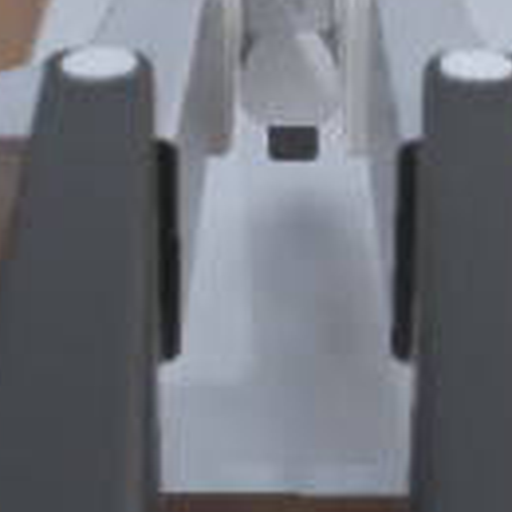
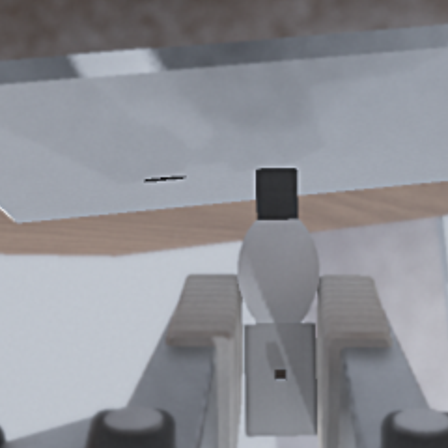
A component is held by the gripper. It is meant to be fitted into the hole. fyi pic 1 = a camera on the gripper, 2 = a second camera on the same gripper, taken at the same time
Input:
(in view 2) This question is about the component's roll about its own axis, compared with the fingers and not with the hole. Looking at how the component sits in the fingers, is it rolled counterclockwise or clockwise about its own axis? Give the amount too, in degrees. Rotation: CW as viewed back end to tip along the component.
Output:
Clockwise, 0.1 degrees
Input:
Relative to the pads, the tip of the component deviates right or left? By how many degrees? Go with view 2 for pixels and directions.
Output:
Left, 1.6 degrees
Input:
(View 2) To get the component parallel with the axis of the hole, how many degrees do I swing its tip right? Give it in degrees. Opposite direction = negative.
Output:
-5.5
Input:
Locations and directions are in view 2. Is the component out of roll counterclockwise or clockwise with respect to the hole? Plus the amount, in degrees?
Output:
Counterclockwise, 4.5 degrees
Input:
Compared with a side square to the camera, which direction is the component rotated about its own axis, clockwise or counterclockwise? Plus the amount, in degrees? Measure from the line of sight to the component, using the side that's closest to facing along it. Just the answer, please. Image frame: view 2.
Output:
Clockwise, 0.2 degrees
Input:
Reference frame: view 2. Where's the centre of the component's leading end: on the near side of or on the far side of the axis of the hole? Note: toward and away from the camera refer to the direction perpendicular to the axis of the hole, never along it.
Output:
Near side
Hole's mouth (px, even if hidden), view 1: (430, 57)
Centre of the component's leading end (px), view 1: (293, 155)
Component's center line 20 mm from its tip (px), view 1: (289, 15)
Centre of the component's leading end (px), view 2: (276, 169)
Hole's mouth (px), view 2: (164, 179)
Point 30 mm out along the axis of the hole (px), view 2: (187, 391)
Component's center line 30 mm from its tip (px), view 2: (281, 410)
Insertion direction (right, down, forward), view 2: [-0.12, -0.99, 0.09]
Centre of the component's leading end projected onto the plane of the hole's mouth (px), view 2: (273, 139)
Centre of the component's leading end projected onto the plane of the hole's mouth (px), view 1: (297, 179)
